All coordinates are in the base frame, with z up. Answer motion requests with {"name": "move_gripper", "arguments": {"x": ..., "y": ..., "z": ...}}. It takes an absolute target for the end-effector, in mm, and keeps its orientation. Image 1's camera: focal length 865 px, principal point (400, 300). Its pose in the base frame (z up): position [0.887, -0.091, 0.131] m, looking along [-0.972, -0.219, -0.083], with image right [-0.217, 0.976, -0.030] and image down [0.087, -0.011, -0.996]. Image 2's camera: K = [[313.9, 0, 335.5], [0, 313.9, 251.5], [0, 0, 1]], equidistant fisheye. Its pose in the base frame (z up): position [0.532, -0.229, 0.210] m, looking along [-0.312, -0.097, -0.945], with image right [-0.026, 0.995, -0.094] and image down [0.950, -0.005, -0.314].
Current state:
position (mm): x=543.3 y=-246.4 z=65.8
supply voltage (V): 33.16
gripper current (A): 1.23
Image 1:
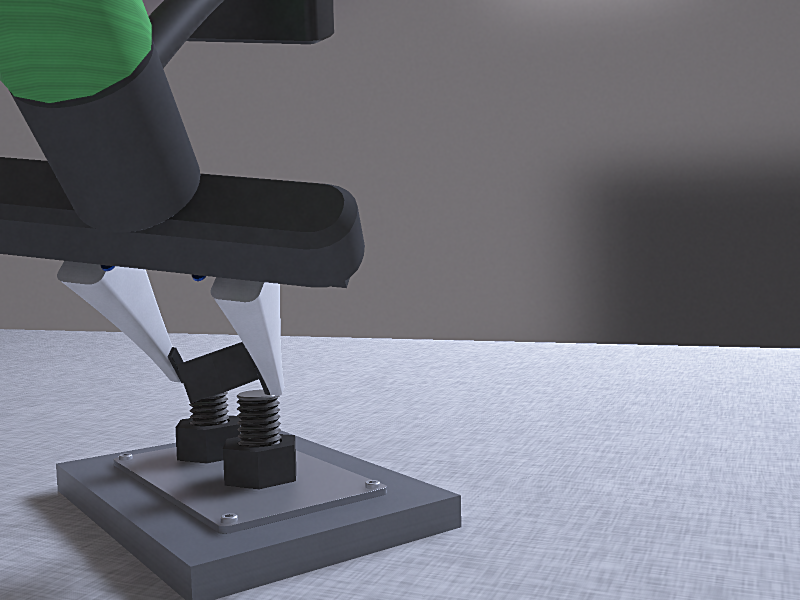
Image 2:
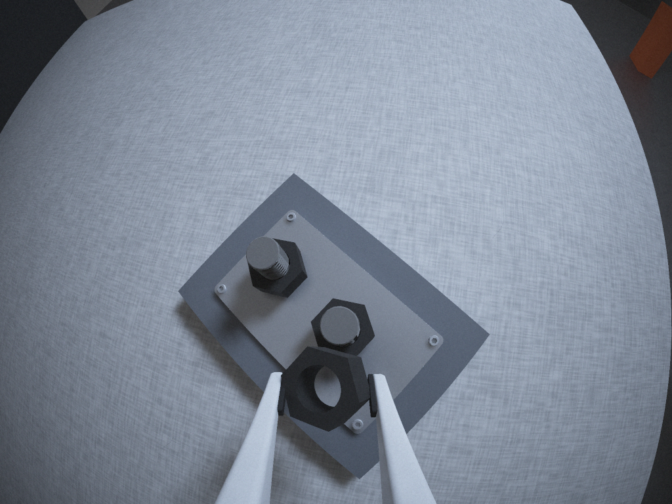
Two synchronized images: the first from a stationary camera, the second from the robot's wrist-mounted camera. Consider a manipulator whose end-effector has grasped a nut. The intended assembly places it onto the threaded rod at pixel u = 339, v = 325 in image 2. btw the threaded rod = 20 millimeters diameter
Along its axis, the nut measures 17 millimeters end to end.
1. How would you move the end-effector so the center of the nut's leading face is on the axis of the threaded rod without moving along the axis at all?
{"name": "move_gripper", "arguments": {"x": 514.7, "y": -245.6, "z": 65.8}}
